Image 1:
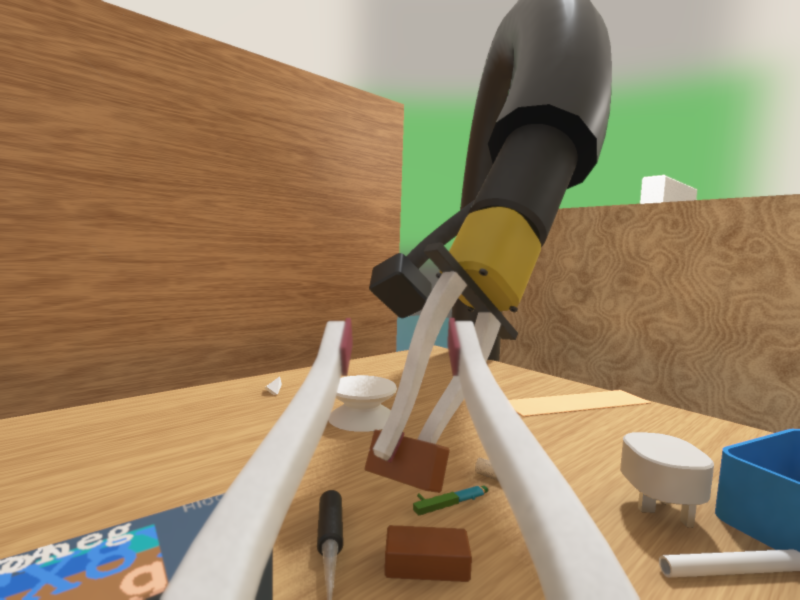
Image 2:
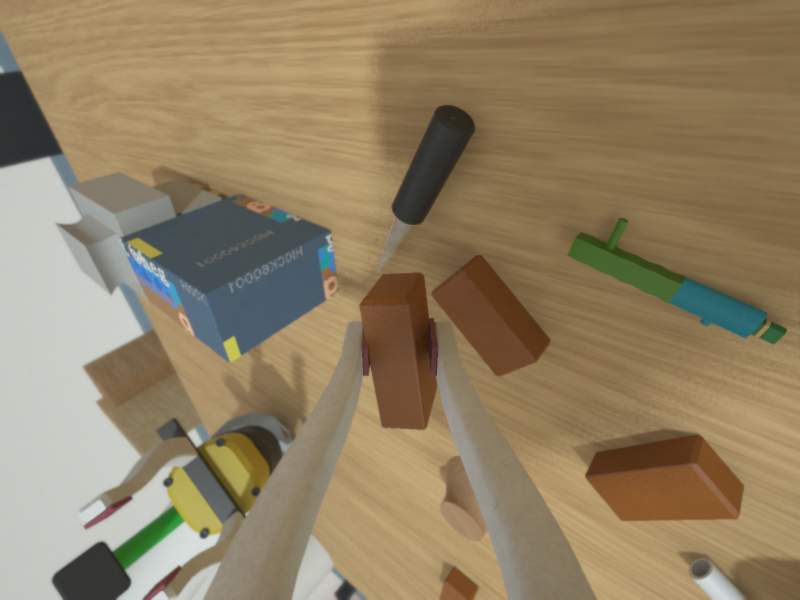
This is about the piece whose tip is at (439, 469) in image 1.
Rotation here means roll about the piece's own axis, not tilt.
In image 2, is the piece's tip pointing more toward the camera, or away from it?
away
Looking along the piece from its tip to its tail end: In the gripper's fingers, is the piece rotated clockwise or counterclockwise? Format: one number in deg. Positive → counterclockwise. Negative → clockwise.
14
